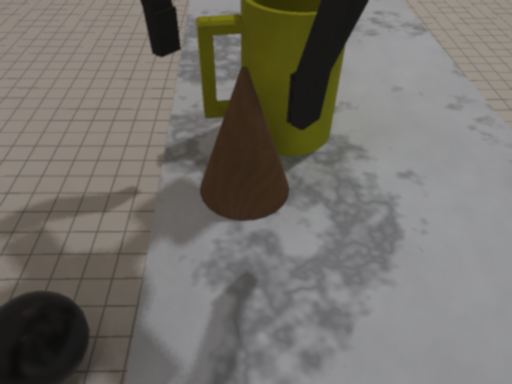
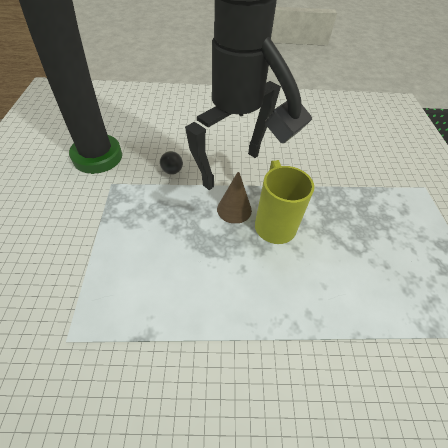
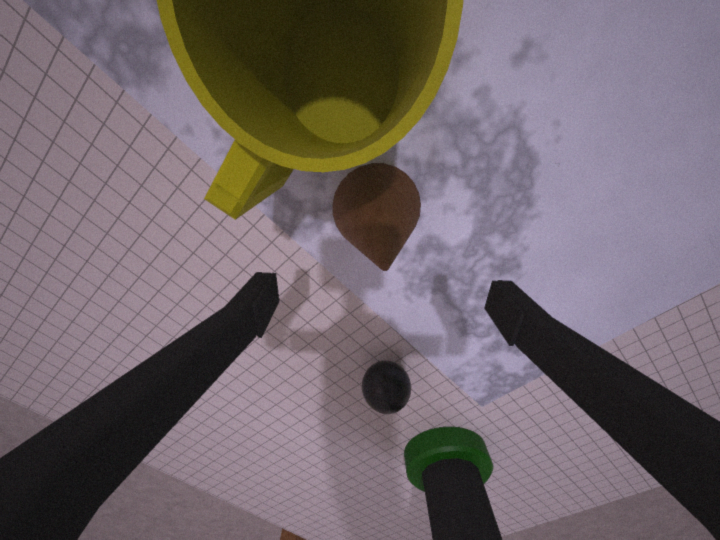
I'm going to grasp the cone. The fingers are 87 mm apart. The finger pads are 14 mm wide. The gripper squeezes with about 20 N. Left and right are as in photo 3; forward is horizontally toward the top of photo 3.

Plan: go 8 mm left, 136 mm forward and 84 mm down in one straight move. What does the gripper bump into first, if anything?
The mug
